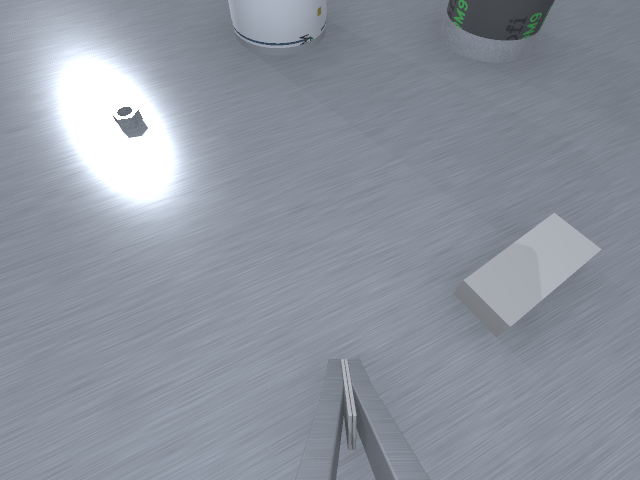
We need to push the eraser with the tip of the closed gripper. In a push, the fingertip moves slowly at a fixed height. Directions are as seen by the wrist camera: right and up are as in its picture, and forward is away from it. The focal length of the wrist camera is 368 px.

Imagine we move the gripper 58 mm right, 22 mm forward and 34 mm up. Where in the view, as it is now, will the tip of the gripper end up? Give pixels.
(479, 272)

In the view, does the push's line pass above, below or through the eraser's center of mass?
Above it

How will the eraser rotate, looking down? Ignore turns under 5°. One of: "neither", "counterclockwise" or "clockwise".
clockwise

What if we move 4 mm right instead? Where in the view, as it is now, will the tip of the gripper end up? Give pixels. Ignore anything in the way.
(356, 373)

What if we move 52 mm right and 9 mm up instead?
(488, 348)

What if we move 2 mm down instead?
(344, 377)

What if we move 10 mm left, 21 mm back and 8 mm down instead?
(317, 425)

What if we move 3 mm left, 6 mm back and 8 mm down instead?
(337, 403)
